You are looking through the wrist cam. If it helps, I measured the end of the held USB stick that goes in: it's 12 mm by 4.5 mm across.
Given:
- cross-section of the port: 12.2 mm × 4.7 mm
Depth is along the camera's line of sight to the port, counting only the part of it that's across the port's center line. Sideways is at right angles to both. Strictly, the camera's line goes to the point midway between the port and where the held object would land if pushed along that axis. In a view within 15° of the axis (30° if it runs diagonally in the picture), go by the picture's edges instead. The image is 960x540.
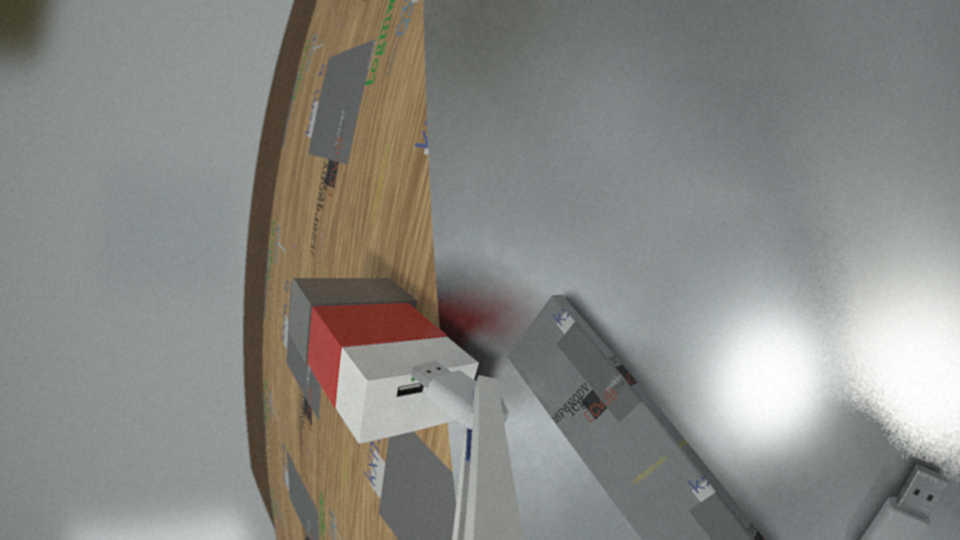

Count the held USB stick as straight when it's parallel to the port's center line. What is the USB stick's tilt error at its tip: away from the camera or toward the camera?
The tip is off by 6° toward the camera.

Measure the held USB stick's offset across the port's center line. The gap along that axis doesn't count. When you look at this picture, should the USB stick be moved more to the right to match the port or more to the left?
left

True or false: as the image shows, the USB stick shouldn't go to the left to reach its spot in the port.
False

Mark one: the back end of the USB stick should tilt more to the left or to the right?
left

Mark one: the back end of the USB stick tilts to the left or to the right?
right

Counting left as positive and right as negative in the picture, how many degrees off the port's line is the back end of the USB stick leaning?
-6°

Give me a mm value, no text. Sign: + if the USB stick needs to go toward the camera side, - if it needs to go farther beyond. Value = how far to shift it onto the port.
-5.3
